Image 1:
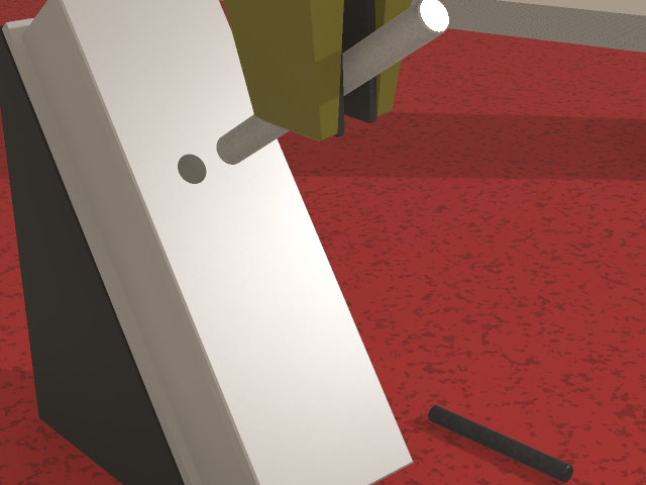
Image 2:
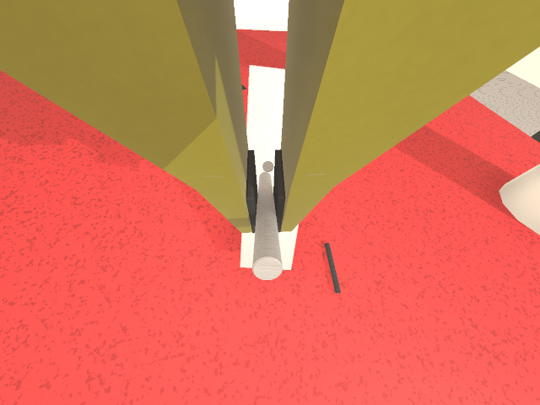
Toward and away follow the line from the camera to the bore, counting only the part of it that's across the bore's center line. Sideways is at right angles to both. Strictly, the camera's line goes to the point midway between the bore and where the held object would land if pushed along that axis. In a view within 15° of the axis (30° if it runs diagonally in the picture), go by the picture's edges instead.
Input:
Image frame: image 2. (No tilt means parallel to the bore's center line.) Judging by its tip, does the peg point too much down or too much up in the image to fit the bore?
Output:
up
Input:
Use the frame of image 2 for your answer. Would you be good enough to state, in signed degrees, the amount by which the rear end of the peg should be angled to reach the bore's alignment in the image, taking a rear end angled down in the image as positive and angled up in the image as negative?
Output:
-3°
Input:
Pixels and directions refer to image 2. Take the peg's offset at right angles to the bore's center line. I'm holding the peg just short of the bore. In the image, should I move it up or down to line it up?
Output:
up
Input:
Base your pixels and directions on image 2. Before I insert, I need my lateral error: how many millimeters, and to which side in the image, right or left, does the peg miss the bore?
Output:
1.7 mm, left
